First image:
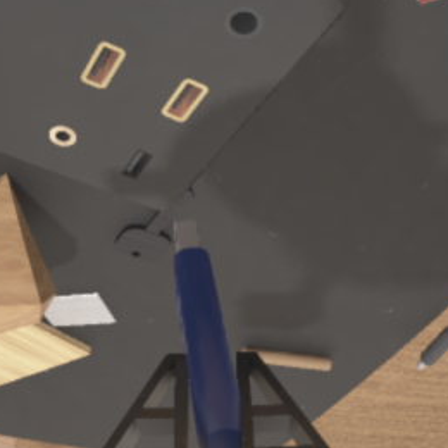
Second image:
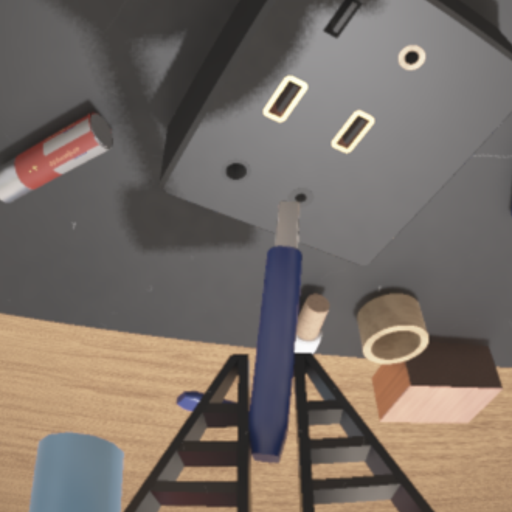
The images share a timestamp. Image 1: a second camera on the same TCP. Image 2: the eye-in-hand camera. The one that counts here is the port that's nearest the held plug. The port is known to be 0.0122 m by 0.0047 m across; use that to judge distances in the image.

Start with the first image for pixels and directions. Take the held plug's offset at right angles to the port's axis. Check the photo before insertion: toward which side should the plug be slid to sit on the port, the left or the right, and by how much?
The left, 2.5 mm

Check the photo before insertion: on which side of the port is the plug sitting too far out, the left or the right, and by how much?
The right, 2.5 mm

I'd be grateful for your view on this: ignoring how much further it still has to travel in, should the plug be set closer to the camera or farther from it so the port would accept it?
farther

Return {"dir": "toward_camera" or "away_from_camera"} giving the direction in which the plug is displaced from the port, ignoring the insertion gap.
{"dir": "toward_camera"}

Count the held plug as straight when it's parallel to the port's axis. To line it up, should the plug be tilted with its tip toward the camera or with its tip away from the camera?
Tilt it 17° with its tip toward the camera.

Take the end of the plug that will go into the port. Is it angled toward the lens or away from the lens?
Away from the lens

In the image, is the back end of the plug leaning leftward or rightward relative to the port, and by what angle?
Rightward, 8°

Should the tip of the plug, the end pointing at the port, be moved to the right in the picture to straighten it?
Yes

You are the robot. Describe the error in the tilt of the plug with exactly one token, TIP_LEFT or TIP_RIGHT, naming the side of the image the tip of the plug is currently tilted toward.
TIP_LEFT

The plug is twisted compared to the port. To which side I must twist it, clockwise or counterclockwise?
Clockwise
